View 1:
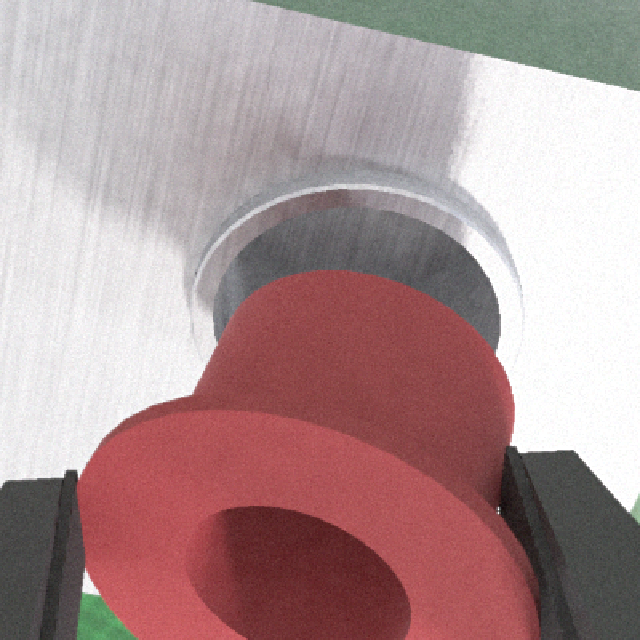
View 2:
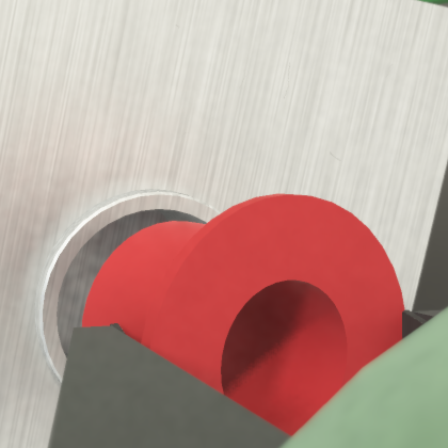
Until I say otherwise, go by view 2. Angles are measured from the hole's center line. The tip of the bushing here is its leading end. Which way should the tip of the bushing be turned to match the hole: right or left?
Right
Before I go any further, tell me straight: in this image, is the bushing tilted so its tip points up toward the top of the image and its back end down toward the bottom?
No
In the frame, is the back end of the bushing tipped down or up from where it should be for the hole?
up
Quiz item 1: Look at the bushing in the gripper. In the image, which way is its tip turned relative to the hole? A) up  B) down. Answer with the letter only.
B
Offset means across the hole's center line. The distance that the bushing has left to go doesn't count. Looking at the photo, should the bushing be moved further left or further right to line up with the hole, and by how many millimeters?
Further right, 1.2 mm
